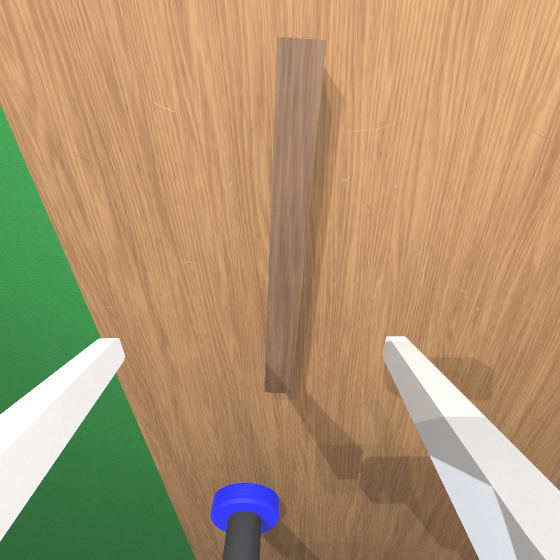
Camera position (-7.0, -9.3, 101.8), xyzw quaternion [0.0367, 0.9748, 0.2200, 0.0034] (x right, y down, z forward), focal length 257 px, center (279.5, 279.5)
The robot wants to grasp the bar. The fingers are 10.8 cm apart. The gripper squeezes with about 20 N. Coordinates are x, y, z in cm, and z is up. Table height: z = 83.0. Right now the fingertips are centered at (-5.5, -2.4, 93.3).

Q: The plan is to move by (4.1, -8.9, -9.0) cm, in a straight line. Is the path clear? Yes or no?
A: No

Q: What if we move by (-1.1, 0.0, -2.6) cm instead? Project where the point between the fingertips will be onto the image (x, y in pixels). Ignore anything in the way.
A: (279, 310)
